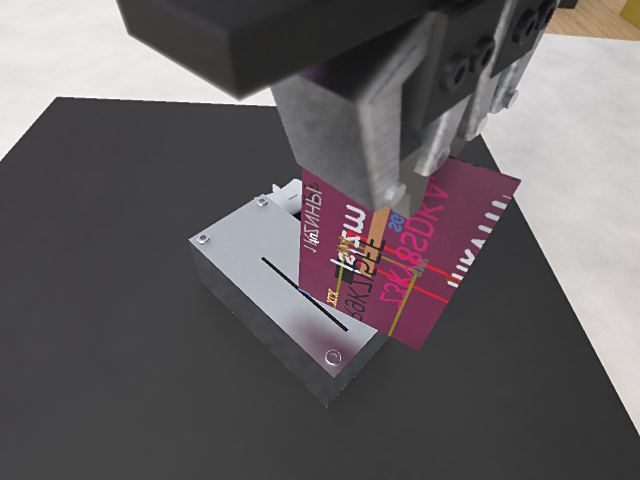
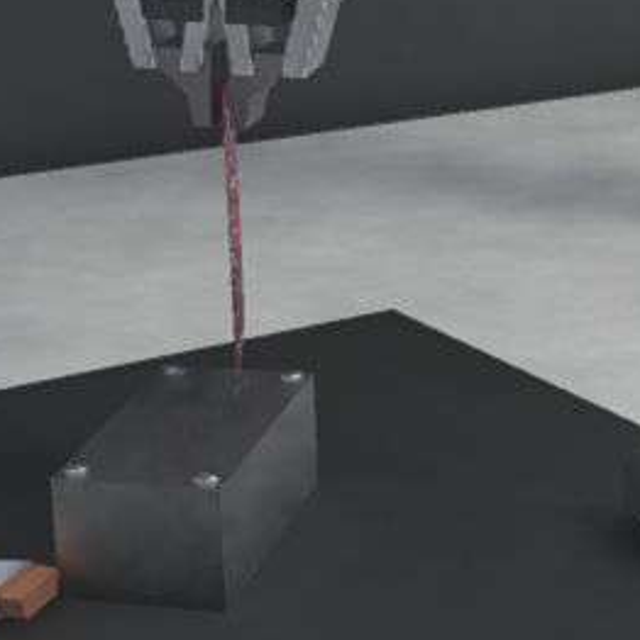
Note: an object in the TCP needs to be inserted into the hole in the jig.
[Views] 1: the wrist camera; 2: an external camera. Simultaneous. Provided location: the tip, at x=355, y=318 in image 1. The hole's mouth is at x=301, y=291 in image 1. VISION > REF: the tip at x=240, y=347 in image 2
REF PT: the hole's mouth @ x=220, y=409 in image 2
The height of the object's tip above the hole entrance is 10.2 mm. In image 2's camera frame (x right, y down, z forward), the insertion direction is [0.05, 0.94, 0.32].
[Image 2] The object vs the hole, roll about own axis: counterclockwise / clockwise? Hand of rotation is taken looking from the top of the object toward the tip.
counterclockwise

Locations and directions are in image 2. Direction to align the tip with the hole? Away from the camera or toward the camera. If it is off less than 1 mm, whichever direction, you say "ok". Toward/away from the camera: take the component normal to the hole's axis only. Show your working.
Image 2: tip at x=240, y=347, hole at x=220, y=409
Image 1: tip at x=355, y=318, hole at x=301, y=291
Let g be the gap along the axis, d the offset away from image 2's camera, and s the offset to the right in image 2
s ≈ 7.1 mm
In image 2 it looks 19.1 mm out along the axis: 0.94 g + 0.34 d = 19.1
In image 1 it looks 22.6 mm across the axis (right is positive): 0.91 d - 0.41 s = 22.6
Solving: g = 10.2 mm, d = 28.0 mm
So: toward

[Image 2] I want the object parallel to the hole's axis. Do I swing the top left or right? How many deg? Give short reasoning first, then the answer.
Tip at x=240, y=347
50 mm back along its center line: x=232, y=193
If it were straight, that would be at x=232, y=193
The difference has a component of 0.0 px right
At about 3.27 px/mm, that's 0.0 / 3.27 = 0.0 mm
Its top leans asin(0.0 / 50) = 0° that way
So: 0°

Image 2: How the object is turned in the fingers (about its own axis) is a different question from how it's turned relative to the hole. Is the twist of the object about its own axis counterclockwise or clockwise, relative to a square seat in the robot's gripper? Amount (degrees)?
counterclockwise, 16°

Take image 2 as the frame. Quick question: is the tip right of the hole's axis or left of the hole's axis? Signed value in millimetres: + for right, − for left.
7.1

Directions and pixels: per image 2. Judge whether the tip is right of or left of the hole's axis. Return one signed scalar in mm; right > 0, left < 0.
7.1
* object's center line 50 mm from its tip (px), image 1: x=377, y=238
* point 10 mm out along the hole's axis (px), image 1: x=302, y=279
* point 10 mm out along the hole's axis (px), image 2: x=219, y=378
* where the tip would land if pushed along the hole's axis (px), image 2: x=242, y=378
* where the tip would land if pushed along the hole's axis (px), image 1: x=352, y=329
